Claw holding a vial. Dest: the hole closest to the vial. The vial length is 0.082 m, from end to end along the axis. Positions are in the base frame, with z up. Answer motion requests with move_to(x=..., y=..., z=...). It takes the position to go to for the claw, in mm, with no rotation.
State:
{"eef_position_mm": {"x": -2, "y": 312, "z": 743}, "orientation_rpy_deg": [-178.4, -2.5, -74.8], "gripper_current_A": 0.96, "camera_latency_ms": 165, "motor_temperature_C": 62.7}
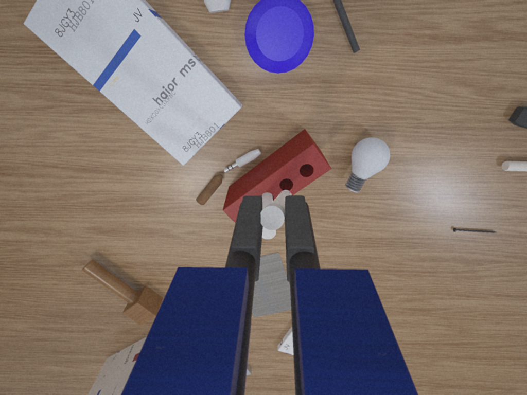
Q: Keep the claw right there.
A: move_to(x=-2, y=312, z=743)
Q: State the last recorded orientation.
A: [-178.4, -2.5, -74.8]
